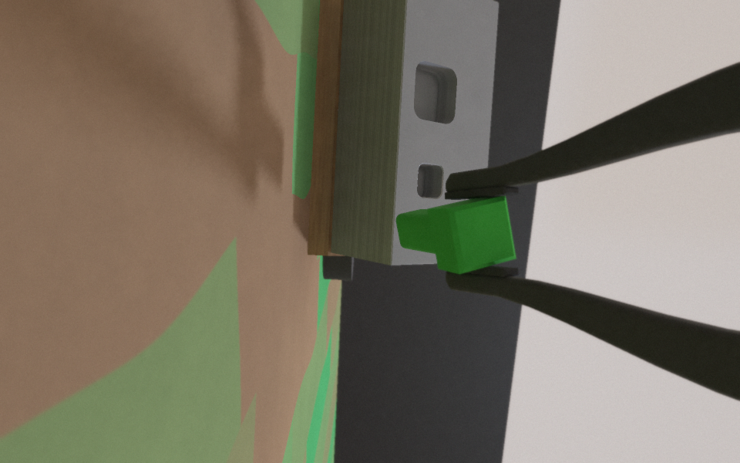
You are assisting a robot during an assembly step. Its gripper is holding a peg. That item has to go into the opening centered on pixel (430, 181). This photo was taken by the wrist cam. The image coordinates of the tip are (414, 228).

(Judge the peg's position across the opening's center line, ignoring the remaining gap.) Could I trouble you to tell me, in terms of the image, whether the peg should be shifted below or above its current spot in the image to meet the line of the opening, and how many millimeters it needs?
Above, 16 mm
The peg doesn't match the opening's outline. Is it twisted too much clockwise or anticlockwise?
anticlockwise
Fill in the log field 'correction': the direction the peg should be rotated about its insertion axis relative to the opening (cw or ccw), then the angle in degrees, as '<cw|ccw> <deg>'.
cw 14
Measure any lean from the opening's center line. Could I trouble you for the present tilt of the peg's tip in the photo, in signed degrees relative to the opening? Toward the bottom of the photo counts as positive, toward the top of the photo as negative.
+2°
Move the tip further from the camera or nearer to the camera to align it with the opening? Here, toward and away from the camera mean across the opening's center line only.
further
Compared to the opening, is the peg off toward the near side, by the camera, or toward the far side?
Toward the near side, 22 mm.
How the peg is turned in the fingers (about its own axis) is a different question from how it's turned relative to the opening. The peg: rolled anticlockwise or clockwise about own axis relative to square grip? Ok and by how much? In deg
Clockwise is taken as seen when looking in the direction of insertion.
12 degrees anticlockwise
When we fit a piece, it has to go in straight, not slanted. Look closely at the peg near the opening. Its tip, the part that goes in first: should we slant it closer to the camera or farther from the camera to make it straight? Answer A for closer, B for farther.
A
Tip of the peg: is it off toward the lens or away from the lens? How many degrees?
Away from the lens, 18°
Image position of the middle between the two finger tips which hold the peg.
(450, 231)
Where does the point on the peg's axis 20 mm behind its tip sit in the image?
(444, 231)
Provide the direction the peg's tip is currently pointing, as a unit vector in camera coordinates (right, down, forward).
[-0.31, -0.04, 0.95]
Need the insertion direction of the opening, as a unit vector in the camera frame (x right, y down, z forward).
[-0.59, -0.08, 0.81]
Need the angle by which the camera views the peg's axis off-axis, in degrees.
23
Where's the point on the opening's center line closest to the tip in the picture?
(468, 180)
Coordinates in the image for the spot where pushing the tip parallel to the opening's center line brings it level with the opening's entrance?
(378, 224)
